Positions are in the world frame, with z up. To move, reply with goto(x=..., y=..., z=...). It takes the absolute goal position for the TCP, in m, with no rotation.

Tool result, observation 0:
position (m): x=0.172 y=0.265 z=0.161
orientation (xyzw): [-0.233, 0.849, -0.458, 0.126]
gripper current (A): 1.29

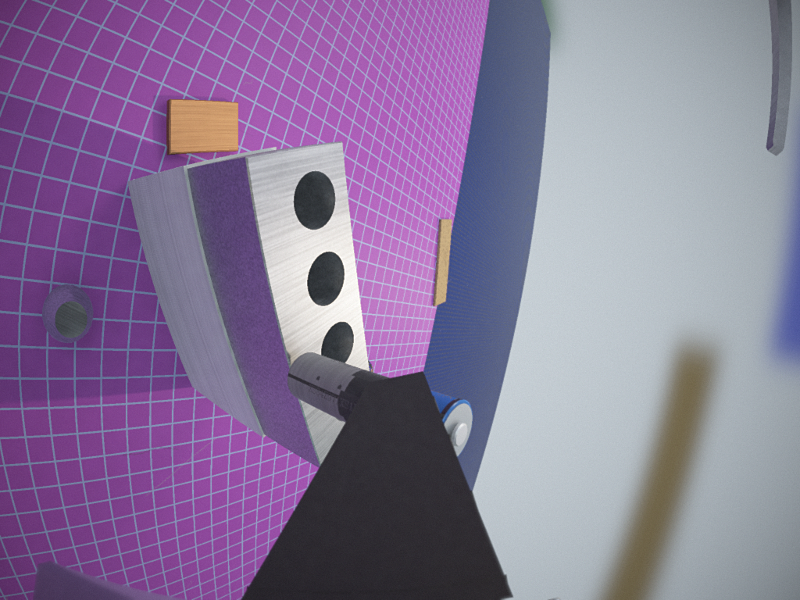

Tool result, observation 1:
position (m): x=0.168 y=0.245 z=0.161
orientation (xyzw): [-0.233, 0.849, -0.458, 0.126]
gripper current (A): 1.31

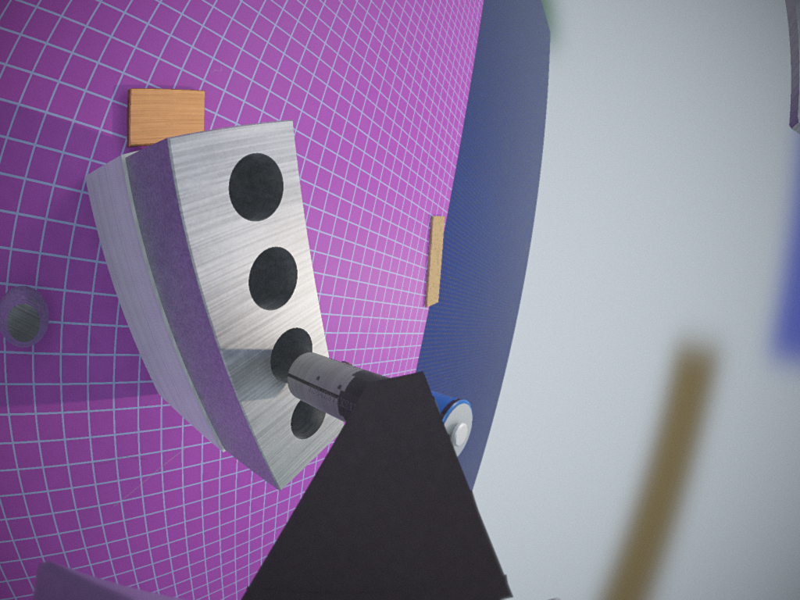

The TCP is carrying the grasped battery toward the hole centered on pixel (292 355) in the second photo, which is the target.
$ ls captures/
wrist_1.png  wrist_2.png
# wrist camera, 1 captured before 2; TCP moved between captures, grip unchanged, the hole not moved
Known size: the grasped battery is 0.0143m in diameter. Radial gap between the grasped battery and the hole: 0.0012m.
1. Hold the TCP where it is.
goto(x=0.168, y=0.245, z=0.161)

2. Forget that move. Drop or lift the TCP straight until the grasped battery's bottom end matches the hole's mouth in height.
goto(x=0.168, y=0.245, z=0.157)
